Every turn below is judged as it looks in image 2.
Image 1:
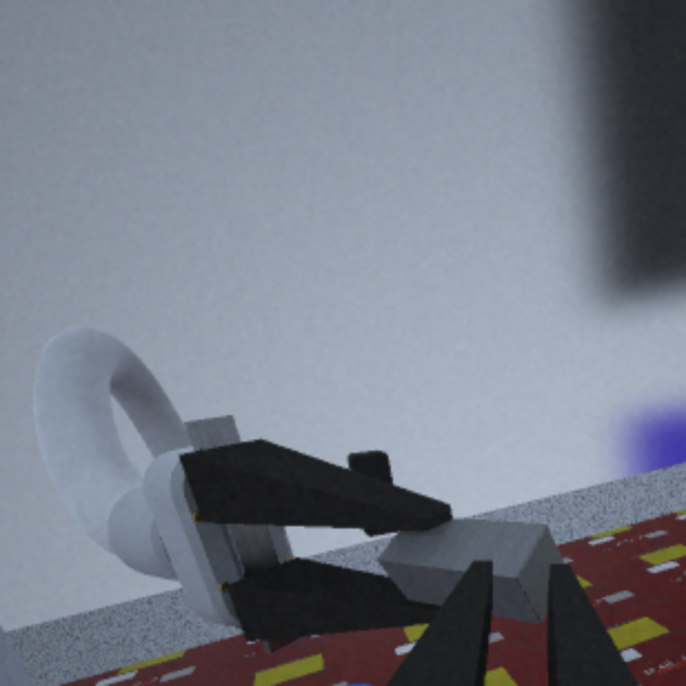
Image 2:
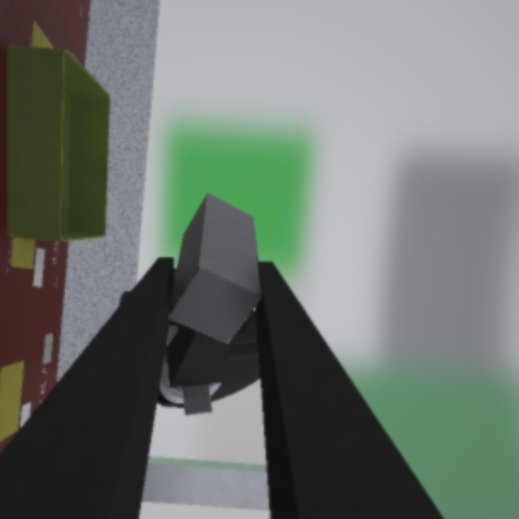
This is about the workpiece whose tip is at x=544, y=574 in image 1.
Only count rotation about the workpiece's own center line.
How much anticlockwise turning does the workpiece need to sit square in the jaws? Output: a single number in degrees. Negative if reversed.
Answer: 27
